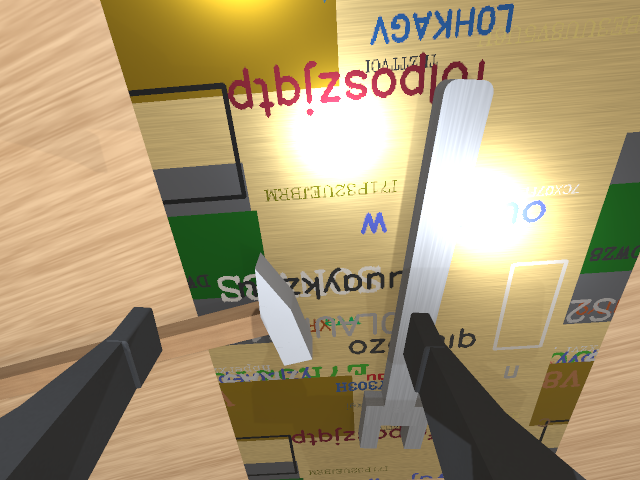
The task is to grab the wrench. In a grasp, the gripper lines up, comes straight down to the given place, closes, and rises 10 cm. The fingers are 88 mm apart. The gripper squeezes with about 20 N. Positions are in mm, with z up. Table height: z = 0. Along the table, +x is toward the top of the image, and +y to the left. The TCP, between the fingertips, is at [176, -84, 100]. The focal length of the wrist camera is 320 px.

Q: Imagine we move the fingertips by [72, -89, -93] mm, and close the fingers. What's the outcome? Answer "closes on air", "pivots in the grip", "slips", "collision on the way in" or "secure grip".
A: pivots in the grip

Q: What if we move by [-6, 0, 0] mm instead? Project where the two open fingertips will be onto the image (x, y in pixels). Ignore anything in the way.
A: [161, 341] and [404, 345]

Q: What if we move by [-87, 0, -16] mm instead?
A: [209, 437] and [378, 439]

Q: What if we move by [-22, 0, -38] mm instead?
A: [202, 310] and [382, 314]

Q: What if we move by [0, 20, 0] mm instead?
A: [99, 329] and [349, 334]
